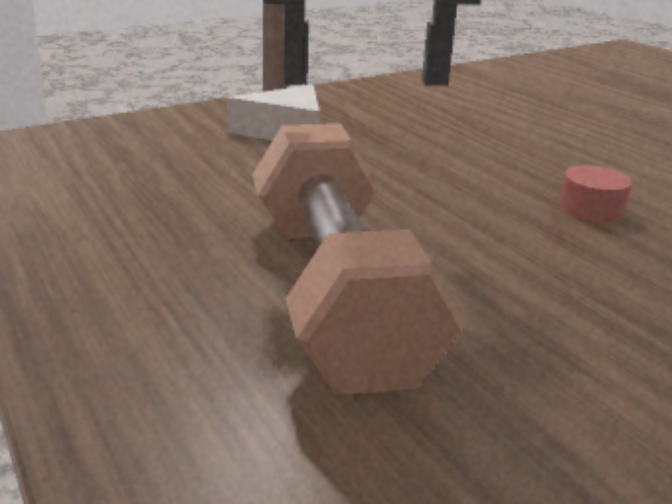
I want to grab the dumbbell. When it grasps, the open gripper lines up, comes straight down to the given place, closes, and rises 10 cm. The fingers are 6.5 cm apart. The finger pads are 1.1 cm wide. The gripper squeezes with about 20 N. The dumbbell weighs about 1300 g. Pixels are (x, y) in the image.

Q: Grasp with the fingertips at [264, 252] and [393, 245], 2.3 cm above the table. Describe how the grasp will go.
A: It's held firmly, and lifts cleanly.
